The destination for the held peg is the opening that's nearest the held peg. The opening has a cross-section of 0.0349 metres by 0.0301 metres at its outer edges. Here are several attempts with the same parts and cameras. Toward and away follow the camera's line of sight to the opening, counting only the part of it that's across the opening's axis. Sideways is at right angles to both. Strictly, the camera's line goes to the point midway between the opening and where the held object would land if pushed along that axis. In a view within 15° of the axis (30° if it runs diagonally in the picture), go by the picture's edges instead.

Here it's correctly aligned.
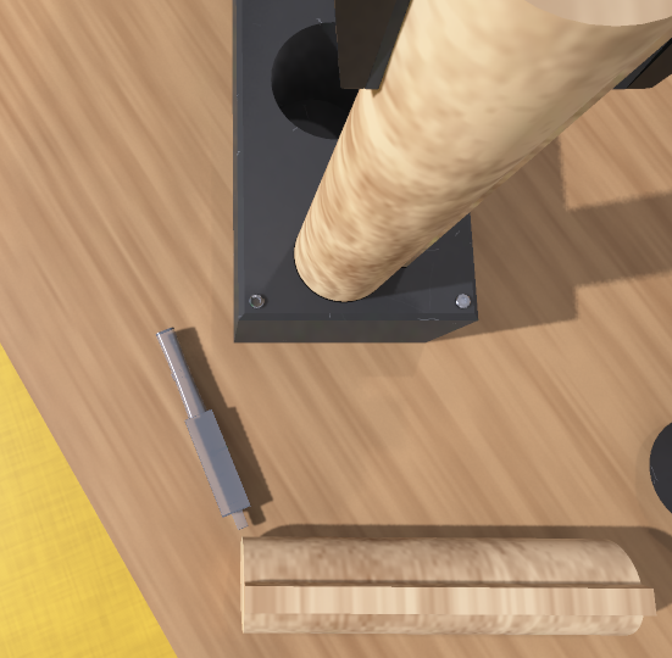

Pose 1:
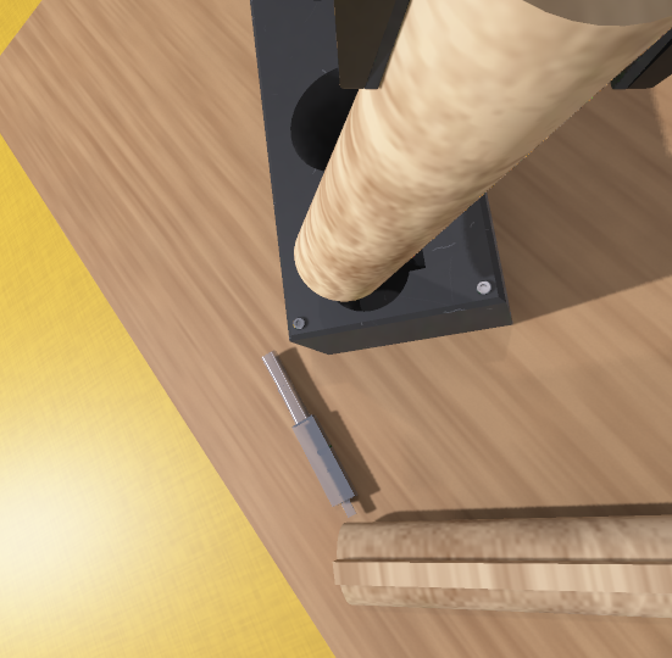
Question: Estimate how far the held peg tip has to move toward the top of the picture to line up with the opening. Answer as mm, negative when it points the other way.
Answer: 2
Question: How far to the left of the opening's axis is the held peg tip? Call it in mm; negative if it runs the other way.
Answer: 0
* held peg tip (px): [342, 254]
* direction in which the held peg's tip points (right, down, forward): [0.00, 0.17, 0.99]
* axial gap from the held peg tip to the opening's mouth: 30 mm

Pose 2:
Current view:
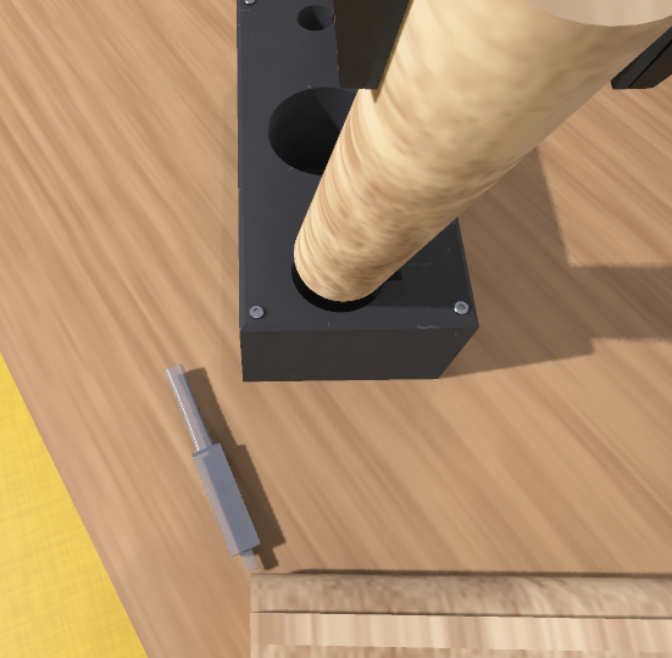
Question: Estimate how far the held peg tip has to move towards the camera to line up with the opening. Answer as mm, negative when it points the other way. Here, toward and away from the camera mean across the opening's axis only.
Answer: 0
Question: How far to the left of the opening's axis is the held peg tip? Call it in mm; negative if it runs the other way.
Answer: 0
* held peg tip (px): [342, 254]
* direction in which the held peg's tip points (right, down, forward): [0.00, 0.17, 0.99]
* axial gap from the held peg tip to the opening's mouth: 10 mm

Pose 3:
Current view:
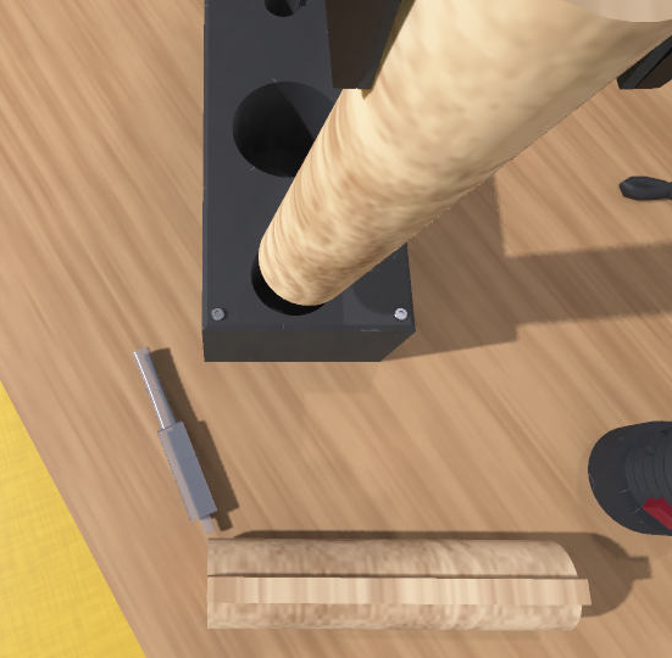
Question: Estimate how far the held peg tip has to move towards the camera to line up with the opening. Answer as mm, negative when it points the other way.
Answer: -4
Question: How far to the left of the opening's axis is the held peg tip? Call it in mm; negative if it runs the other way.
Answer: -2
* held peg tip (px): [306, 258]
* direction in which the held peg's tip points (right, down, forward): [-0.10, 0.18, 0.98]
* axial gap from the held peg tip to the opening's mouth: 26 mm
